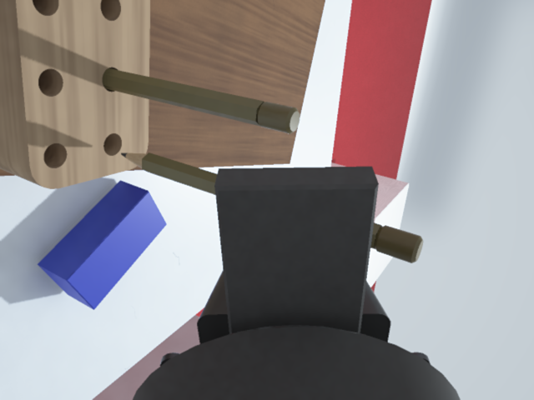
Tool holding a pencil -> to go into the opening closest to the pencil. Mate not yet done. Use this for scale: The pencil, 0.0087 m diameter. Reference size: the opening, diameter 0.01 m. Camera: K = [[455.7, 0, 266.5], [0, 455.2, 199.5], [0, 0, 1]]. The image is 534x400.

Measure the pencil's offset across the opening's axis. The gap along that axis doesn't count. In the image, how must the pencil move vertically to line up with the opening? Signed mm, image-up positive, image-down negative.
+2.6 mm

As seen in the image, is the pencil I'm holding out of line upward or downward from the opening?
downward
